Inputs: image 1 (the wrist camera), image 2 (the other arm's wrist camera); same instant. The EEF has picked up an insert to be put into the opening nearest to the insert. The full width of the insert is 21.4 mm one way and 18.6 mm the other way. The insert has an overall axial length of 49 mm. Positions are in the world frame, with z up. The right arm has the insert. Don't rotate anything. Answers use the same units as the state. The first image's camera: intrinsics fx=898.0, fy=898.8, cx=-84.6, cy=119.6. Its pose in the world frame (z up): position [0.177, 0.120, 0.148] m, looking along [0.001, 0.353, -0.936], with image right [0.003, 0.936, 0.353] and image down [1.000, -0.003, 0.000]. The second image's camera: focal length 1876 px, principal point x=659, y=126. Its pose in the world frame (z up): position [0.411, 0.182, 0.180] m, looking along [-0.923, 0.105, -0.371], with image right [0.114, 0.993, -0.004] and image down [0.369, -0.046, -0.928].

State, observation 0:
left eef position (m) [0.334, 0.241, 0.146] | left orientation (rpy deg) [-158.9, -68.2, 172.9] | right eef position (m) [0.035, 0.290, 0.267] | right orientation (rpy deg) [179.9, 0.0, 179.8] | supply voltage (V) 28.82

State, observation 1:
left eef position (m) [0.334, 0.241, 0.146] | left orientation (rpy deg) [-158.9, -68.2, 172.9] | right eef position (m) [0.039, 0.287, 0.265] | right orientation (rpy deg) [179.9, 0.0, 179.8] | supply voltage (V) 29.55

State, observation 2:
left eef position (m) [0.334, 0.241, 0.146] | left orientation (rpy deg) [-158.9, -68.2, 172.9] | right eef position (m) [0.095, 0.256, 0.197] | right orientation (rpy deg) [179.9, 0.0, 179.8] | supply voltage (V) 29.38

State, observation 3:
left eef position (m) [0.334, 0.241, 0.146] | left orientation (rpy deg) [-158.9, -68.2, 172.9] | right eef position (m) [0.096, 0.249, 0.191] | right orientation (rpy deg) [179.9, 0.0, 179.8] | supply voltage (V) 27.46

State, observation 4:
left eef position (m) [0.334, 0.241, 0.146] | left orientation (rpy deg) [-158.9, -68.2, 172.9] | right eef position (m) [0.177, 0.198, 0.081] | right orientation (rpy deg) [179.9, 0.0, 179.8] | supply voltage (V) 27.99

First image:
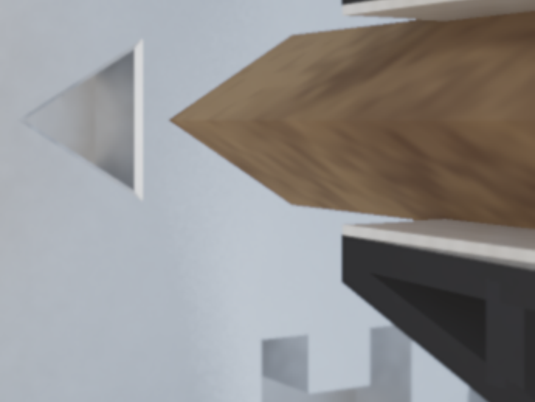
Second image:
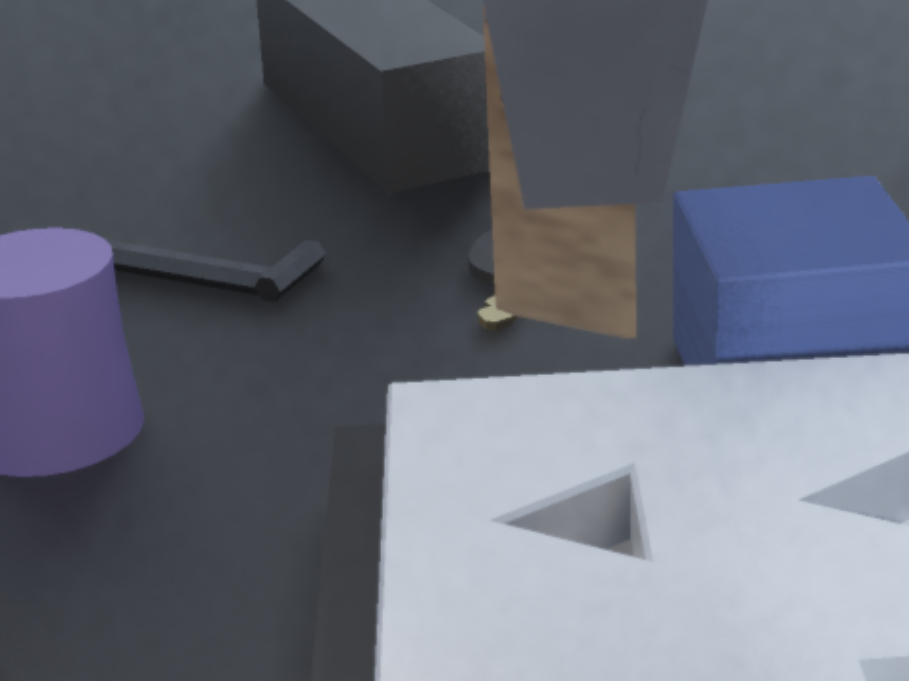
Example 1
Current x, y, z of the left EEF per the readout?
[0.334, 0.241, 0.146]
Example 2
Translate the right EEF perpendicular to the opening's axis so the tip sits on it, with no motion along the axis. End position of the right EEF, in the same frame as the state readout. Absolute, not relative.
[0.177, 0.199, 0.081]
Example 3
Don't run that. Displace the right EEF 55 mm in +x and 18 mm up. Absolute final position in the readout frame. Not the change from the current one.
[0.232, 0.198, 0.099]
